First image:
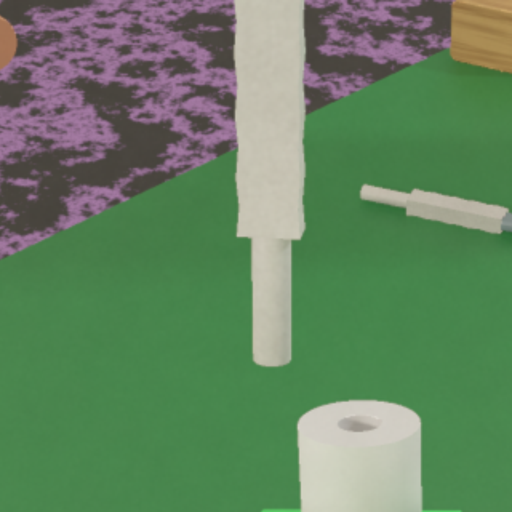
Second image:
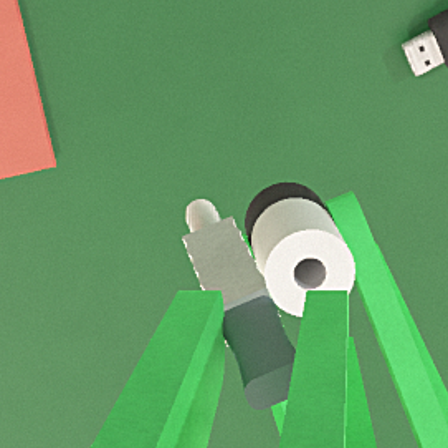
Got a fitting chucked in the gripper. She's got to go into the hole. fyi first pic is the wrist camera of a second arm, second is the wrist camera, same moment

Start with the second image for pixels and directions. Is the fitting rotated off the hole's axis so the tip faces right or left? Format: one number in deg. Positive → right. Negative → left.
-2
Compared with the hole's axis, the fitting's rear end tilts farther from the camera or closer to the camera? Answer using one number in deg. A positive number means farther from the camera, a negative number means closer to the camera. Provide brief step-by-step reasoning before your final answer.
If it were straight, the fitting would be seen about 17° from end-on
It's seen about 16° from end-on
Its rear end leans 17 - 16 = 1° closer to the camera, so its tip points farther from the camera
So: -1
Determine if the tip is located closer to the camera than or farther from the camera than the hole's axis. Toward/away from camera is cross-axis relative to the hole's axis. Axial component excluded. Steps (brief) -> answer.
The second image: tip at (200, 213), hole at (309, 273)
The first image: tip at (272, 360), hole at (359, 423)
Let g be the gap along the axis, d the offset away from the second image's camera, and s the offset to the right in the second image
s ≈ -10.3 mm
In the second image it looks -12.5 mm out along the axis: 0.35 g + 0.93 d + 0.07 s = -12.5
In the first image it looks 6.8 mm out along the axis: 0.92 g - 0.38 d - 0.04 s = 6.8
Solving: g = 1.5 mm, d = -13.2 mm
So: Closer
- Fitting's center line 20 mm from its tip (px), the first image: (271, 171)
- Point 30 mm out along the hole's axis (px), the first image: (350, 112)
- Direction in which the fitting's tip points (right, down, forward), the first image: [-0.05, 0.92, 0.39]
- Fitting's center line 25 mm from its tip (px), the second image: (227, 272)
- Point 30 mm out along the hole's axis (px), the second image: (349, 360)
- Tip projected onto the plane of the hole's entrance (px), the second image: (199, 210)
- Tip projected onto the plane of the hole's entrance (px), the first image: (272, 374)
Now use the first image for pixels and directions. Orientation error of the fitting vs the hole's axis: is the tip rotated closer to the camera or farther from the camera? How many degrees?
1 degree closer
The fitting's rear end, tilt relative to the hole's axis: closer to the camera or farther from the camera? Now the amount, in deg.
1 degree farther
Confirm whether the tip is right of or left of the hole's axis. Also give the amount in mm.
8.5 mm left
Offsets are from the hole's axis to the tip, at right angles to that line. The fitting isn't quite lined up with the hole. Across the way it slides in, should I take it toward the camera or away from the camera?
toward
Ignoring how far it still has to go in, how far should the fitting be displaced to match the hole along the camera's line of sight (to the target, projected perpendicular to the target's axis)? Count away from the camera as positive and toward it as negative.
-14.5 mm
